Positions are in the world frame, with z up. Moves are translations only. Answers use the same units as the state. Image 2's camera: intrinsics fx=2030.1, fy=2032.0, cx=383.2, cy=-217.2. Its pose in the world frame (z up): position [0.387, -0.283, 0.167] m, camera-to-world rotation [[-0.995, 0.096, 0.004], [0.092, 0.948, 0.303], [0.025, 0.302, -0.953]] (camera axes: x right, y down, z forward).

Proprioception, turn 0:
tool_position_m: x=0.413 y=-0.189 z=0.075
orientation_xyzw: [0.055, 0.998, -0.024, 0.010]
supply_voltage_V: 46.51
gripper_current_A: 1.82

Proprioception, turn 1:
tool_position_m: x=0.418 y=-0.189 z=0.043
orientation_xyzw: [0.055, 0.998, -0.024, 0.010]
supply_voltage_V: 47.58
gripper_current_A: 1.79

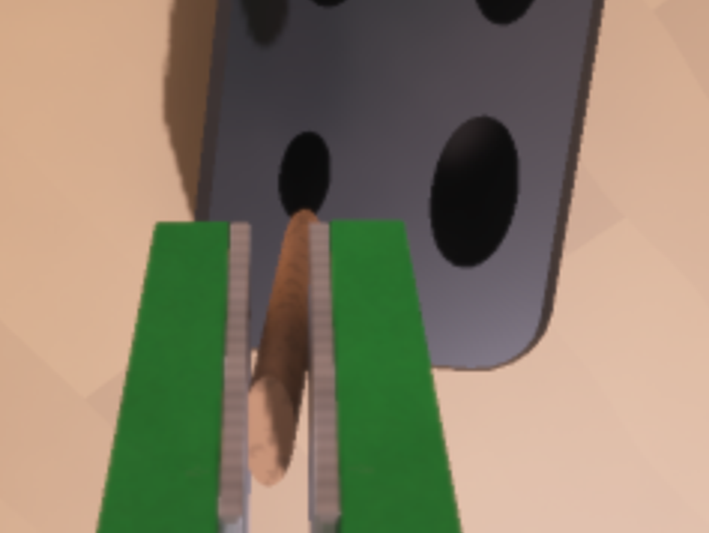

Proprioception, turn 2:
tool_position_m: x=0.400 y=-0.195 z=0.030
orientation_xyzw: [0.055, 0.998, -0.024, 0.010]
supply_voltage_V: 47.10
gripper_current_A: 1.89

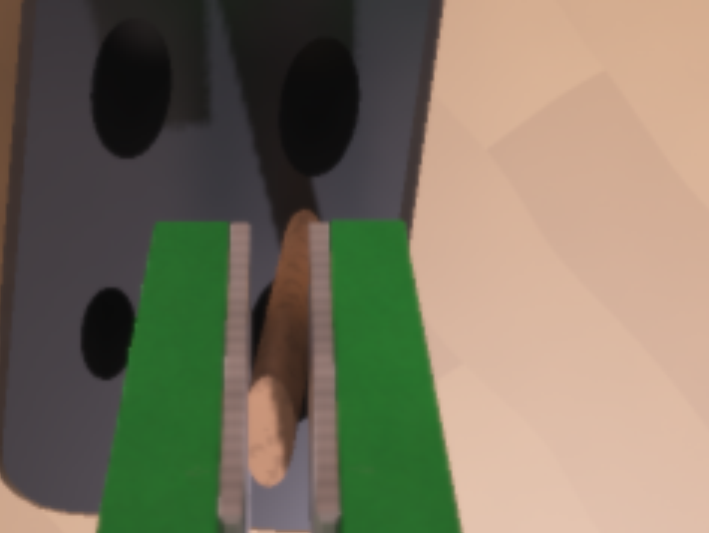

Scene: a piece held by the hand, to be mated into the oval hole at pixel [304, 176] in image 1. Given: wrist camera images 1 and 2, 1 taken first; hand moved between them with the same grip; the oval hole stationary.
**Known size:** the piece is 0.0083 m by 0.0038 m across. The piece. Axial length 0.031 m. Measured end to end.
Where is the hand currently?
x=0.400 y=-0.195 z=0.030
